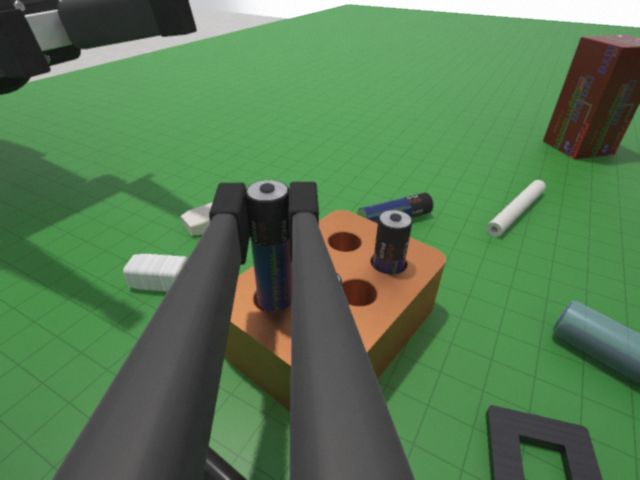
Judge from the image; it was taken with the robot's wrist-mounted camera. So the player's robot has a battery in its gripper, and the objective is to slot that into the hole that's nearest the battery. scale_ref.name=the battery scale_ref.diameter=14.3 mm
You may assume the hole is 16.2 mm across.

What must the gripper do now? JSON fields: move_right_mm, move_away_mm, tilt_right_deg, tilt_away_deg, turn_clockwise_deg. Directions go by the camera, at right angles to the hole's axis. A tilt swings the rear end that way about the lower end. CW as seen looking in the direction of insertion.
{"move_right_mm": -0.8, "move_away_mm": 3.7, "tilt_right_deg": 0, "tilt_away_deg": 0, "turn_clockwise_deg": 0}
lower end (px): (275, 299)
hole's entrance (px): (273, 296)
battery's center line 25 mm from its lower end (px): (271, 250)
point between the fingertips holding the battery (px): (269, 208)
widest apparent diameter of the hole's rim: 39 px
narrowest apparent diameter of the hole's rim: 28 px
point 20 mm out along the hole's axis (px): (270, 259)
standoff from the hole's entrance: 2.4 mm
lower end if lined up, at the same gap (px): (273, 292)
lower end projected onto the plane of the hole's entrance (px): (275, 303)
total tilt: 0 degrees
